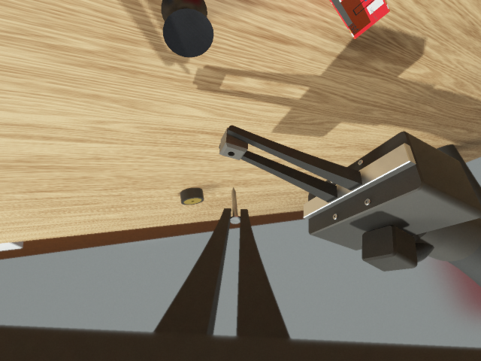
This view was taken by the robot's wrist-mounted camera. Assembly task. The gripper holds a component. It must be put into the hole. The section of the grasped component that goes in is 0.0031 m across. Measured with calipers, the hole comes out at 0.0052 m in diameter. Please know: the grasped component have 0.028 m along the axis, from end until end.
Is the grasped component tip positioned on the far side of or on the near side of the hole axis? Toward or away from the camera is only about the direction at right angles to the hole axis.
Far side
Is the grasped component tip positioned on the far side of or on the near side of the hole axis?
Far side
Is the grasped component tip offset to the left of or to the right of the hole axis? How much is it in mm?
Right, 3.1 mm
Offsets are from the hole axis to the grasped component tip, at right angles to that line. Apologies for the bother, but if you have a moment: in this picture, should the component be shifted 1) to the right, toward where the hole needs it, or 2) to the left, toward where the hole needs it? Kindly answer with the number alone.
2
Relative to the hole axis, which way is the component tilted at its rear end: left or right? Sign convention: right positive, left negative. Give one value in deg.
5.2
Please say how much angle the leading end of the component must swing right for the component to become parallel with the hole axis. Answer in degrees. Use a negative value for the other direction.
5.2
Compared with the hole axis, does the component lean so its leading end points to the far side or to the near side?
Far side
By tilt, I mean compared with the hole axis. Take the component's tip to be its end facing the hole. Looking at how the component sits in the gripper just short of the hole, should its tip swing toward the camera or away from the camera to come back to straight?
Its tip should swing 16.0° toward the camera.
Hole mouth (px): (231, 153)
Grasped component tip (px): (233, 187)
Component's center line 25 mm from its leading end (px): (235, 216)
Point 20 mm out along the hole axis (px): (229, 177)
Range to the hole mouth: 16.6 cm
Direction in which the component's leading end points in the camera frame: [-0.07, -0.69, 0.72]
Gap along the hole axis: 26.5 mm
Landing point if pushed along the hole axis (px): (235, 156)
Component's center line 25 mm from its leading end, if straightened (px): (231, 222)
